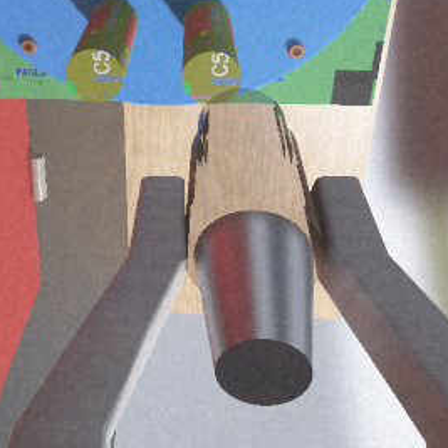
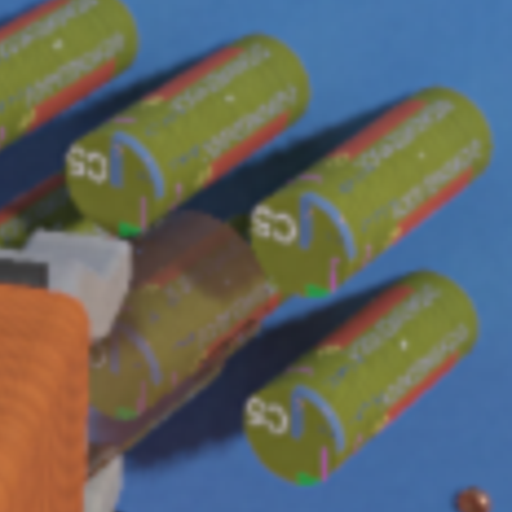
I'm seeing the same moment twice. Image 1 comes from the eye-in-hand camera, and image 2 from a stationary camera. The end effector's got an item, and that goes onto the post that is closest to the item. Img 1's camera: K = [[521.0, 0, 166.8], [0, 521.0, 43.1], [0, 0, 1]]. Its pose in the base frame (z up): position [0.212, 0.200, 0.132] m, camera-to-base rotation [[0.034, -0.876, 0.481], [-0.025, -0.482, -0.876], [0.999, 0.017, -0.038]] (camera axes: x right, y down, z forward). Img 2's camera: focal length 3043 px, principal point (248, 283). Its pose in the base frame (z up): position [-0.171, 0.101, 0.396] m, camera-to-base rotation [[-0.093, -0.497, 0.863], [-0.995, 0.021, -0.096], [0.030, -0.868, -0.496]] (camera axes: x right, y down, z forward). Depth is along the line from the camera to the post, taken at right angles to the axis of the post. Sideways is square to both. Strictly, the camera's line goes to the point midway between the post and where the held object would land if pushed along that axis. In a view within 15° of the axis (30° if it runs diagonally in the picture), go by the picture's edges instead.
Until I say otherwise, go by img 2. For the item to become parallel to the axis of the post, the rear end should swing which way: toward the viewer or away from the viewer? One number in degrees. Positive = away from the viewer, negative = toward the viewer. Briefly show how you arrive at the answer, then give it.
Leading end at (207, 277)
30 mm back along its center line: (100, 359)
If it were straight, that would be at (104, 353)
The difference has a component of 6.3 px away from the viewer
At about 4.47 px/mm, that's 6.3 / 4.47 = 1.4 mm
Its rear end leans asin(1.4 / 30) = 3° that way, so its leading end points toward the viewer
Answer: -3
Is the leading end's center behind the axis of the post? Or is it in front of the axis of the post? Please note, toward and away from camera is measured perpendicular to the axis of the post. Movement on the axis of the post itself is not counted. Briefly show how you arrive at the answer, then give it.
Img 2: leading end at (207, 277), post at (298, 246)
Img 1: leading end at (241, 126), post at (211, 78)
Let g be the gap along the axis, d the offset away from img 2's camera, and s the offset downward in img 2
s ≈ -5.1 mm
In img 2 it looks 15.0 mm out along the axis: 0.66 g + 0.76 d + 0.01 s = 15.0
In img 1 it looks 14.1 mm out along the axis: 0.46 g - 0.67 d + 0.59 s = 14.1
Solving: g = 29.2 mm, d = -5.5 mm
Answer: In front
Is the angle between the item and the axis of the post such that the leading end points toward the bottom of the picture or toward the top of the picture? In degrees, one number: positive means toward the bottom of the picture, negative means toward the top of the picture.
-1
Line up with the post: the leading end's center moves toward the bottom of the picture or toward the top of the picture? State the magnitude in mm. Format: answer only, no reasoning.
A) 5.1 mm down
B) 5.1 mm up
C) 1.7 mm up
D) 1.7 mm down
A
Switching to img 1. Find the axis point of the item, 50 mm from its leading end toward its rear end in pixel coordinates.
(253, 261)
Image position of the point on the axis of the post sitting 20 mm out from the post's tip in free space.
(213, 109)
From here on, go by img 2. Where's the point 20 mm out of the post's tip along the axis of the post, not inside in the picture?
(236, 293)
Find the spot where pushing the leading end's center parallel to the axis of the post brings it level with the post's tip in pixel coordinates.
(300, 208)
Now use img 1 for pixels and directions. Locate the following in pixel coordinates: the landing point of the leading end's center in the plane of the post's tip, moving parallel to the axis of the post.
(233, 78)
